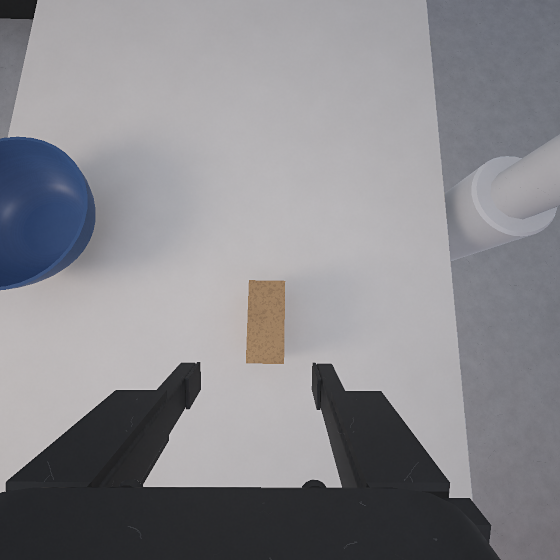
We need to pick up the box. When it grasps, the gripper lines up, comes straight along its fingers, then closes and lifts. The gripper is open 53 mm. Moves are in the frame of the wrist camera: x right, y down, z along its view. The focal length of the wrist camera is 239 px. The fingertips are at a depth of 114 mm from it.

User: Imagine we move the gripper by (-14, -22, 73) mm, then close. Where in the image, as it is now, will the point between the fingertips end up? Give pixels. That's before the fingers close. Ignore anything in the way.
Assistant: (247, 310)

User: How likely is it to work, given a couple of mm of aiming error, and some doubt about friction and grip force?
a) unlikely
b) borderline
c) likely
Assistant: a

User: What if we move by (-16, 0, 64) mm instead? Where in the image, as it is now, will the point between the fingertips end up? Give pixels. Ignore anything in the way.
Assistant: (242, 341)

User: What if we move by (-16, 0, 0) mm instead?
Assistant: (222, 375)

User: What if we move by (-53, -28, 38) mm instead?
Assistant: (178, 307)
